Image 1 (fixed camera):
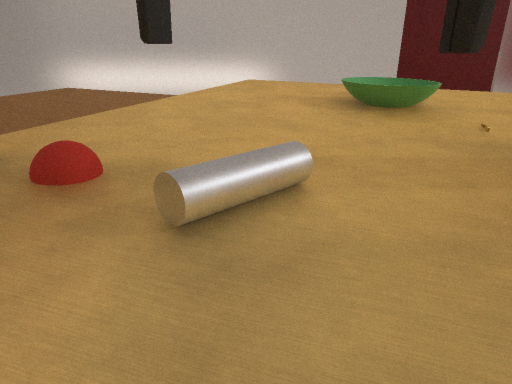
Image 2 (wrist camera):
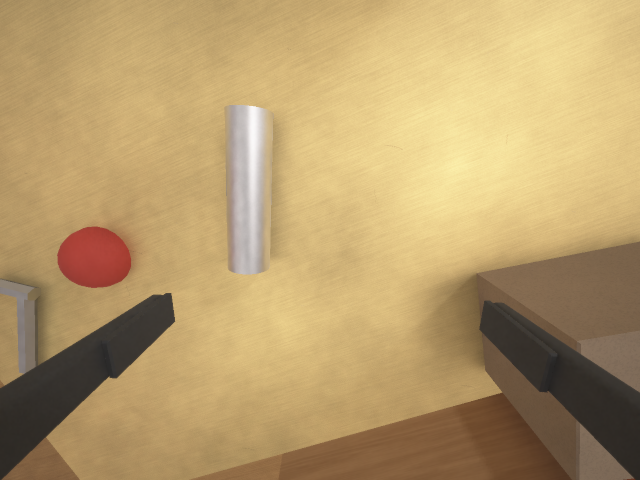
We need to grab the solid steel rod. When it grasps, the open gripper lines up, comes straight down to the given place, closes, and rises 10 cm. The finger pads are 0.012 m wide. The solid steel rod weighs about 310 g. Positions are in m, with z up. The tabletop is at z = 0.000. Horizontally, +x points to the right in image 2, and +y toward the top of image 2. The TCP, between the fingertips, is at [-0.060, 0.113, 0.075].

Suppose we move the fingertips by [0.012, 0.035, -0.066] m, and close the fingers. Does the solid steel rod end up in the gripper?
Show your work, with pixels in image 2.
Open fingertips: [251, 194] and [445, 197]
Their height above the table: 0.009 m
Way in: a finger hits the solid steel rod at [242, 207].
Answer: No

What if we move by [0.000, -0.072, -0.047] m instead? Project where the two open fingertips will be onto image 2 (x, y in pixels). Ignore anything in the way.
[233, 377] and [418, 383]

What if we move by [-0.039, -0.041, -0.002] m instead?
[96, 393] and [364, 402]

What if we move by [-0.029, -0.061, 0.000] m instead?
[126, 437] and [386, 447]

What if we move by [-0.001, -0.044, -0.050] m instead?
[229, 332] and [418, 337]
